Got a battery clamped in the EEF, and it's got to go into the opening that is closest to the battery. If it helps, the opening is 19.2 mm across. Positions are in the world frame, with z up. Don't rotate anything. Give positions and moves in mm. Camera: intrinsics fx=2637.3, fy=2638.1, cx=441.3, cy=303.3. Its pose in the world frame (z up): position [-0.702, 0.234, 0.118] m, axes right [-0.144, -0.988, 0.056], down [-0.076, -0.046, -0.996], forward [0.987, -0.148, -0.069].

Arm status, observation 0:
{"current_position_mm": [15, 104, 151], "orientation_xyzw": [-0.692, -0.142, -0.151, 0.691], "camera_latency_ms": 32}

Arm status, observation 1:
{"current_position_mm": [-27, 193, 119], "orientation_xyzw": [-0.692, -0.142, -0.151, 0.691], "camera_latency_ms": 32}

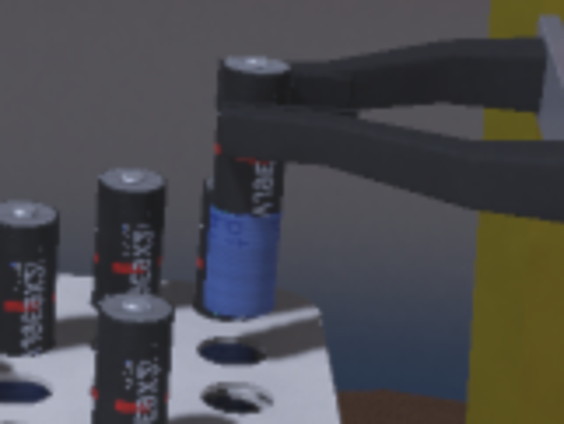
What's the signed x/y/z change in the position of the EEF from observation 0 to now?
[-42, 89, -32]

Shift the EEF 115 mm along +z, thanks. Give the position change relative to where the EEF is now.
[0, 0, 115]
